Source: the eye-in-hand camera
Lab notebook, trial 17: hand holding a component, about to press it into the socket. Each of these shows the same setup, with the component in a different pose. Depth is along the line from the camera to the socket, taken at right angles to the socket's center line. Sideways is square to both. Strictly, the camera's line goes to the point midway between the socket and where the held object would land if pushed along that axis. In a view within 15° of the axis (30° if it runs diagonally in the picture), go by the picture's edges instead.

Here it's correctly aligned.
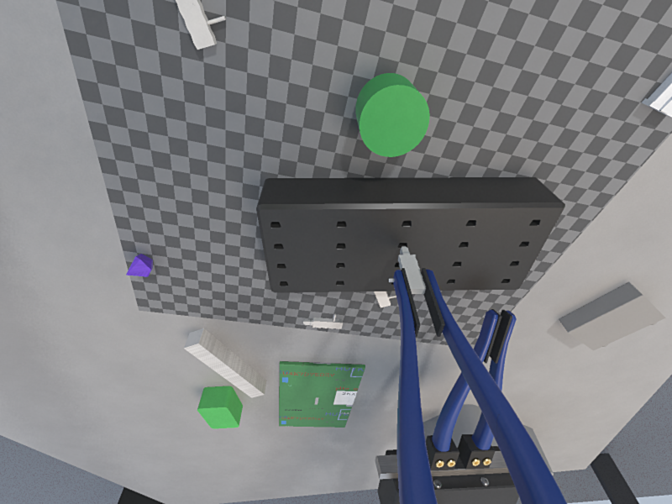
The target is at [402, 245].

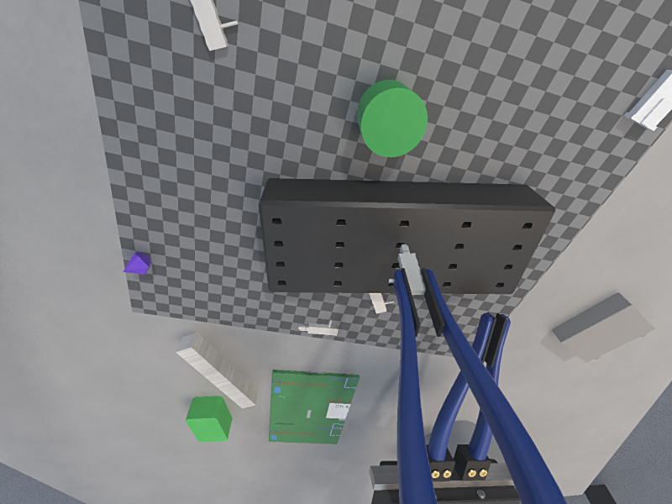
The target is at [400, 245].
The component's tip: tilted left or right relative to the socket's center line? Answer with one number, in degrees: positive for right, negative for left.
+3

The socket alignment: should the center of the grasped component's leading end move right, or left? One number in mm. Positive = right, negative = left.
-1.7

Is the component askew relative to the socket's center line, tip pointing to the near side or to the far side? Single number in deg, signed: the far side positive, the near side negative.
-8

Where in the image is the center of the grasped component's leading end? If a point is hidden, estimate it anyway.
[403, 245]

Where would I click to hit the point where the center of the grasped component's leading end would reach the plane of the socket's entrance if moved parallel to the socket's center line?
[401, 239]

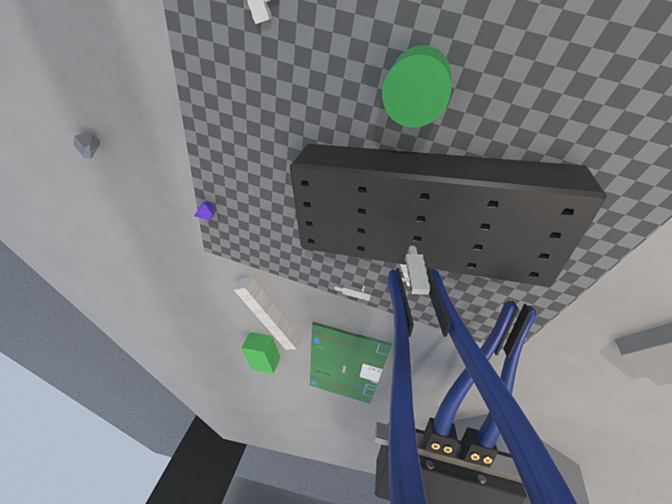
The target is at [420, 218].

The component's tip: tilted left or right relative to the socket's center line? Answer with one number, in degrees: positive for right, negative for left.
-12

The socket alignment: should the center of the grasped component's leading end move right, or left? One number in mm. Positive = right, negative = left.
+2.7

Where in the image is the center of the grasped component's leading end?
[411, 246]

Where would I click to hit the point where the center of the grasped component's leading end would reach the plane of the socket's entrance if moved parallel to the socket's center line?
[414, 229]

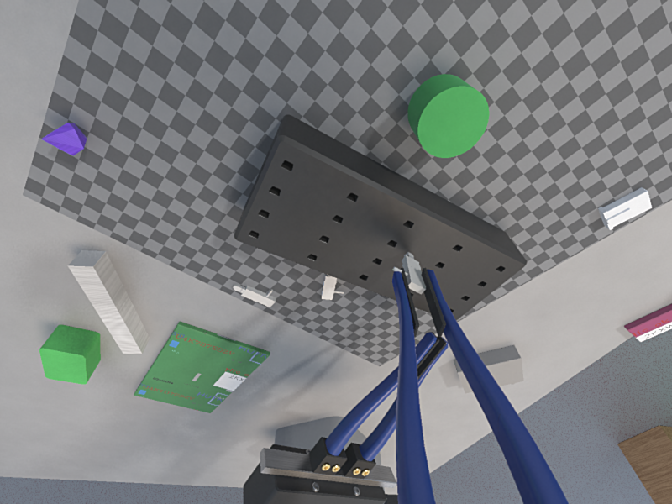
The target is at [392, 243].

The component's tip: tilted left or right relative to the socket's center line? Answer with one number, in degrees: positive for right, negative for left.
+3

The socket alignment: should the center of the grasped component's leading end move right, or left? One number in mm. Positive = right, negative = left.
-6.6

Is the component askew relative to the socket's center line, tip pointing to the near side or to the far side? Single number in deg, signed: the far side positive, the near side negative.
+12

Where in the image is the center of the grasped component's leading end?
[408, 253]

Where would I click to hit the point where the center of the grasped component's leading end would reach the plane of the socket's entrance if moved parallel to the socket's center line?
[408, 251]

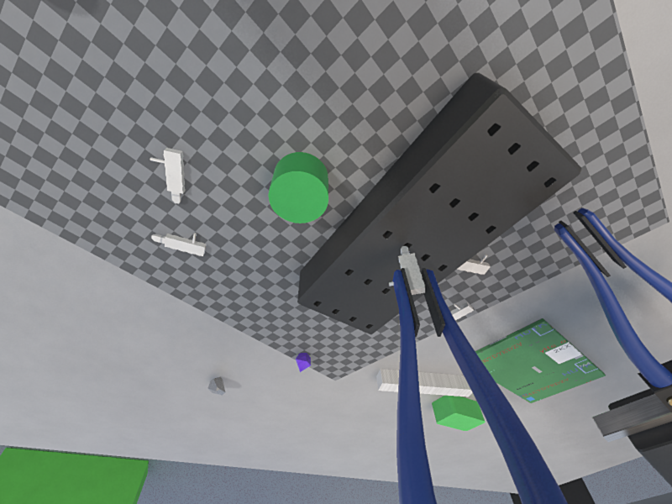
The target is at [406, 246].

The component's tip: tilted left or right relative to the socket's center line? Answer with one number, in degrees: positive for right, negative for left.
0

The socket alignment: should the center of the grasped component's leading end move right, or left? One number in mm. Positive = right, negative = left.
+1.6

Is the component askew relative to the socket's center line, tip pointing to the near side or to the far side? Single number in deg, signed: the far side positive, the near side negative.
0

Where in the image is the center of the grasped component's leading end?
[403, 247]

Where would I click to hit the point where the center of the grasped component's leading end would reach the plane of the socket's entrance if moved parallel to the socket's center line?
[403, 244]

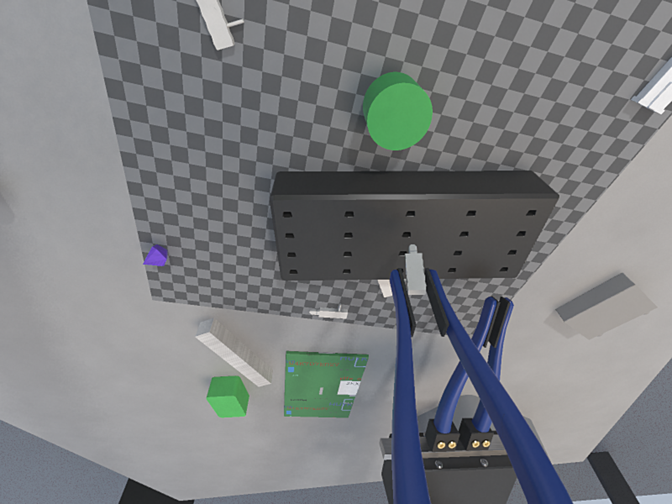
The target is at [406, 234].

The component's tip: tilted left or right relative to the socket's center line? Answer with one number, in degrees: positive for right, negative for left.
+9

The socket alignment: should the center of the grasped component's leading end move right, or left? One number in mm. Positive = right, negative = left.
-1.1

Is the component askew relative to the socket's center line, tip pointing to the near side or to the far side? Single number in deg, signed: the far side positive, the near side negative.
-1

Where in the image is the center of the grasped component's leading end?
[412, 245]

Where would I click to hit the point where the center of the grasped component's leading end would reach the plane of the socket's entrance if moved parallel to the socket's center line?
[407, 229]

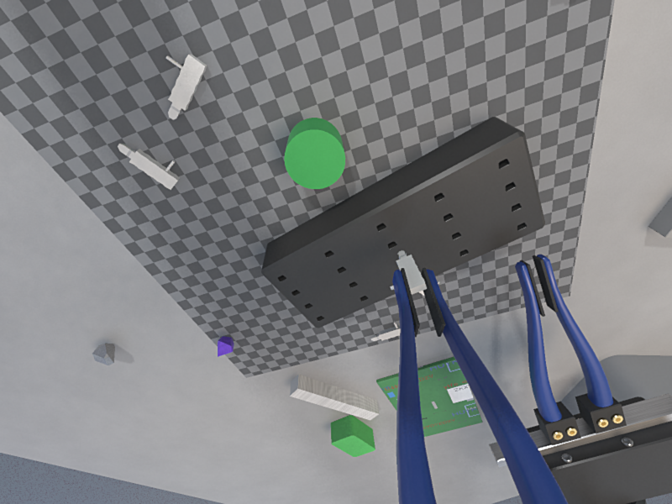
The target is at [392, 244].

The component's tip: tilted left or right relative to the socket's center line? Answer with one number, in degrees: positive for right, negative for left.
-3

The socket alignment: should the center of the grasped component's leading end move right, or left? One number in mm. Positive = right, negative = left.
-3.1

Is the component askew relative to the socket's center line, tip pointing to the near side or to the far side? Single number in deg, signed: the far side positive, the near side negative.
+3

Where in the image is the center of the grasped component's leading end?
[400, 252]

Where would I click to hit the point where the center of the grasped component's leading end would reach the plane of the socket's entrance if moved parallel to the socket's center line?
[397, 242]
